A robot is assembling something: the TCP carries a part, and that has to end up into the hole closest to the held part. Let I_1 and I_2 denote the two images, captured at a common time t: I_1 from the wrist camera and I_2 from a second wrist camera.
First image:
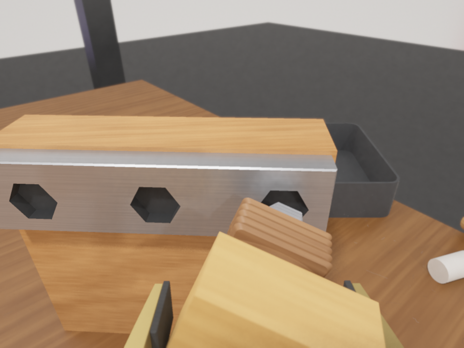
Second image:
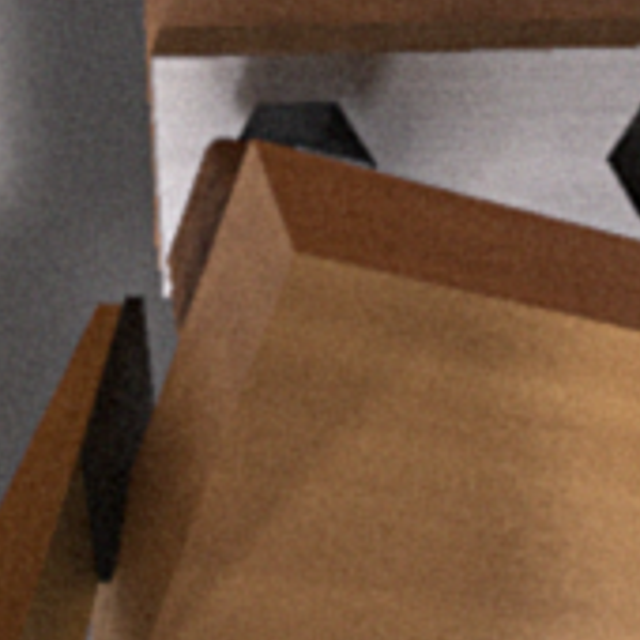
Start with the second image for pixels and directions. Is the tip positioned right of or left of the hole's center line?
Right
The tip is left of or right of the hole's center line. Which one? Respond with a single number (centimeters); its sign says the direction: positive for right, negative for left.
+0.2
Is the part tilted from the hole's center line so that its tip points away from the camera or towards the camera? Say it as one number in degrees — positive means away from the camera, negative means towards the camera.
+0.3
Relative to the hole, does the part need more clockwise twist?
No.
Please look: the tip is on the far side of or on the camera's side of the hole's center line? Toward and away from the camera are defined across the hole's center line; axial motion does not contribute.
Far side
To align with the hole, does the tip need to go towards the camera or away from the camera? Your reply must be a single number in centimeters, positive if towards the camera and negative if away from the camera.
+0.2
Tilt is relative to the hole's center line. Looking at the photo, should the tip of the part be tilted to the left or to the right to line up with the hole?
To the right.
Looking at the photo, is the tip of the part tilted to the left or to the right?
To the left.
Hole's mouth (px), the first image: [282, 209]
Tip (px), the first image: [280, 221]
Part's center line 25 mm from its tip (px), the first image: [273, 262]
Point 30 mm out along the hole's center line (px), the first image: [287, 255]
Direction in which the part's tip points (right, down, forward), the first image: [0.23, -0.52, 0.82]
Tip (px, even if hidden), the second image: [310, 211]
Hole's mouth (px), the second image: [298, 167]
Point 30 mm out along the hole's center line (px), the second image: [301, 265]
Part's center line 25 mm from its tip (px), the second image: [349, 301]
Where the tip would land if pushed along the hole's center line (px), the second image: [309, 178]
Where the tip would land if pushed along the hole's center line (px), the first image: [279, 206]
